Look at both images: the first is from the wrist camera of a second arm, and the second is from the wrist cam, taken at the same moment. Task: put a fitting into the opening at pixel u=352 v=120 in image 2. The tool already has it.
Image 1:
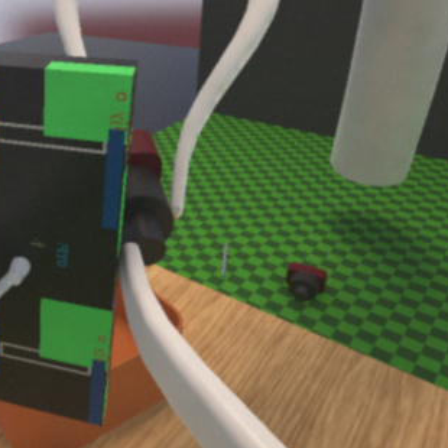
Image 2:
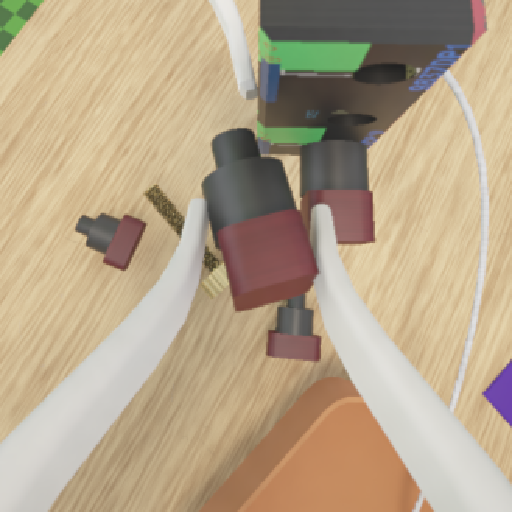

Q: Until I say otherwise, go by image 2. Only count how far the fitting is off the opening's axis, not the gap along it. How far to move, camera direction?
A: 2 mm toward the camera.

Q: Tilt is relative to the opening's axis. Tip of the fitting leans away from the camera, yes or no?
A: Yes

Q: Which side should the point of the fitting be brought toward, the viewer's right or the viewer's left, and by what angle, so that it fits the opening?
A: The viewer's right, 17°

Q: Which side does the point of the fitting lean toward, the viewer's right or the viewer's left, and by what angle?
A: The viewer's left, 17°
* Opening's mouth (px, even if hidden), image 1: (37,233)
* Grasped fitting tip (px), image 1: (145,252)
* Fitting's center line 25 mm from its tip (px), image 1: (130,197)
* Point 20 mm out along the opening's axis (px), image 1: (53,200)
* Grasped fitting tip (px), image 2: (232,137)
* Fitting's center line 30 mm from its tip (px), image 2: (263,251)
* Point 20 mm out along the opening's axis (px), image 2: (354,199)
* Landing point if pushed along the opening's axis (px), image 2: (232,121)
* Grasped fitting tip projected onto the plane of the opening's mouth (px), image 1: (144,261)
